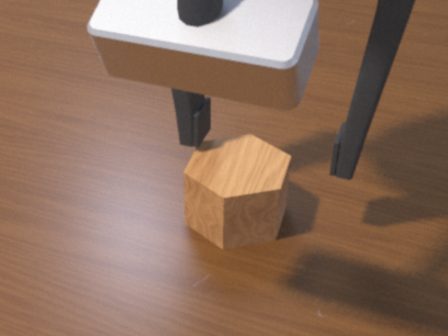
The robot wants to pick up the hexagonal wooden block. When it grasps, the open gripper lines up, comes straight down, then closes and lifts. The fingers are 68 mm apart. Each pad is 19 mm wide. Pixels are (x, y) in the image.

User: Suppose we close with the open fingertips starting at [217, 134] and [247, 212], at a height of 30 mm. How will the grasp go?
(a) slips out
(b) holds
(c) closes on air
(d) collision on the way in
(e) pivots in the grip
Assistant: b
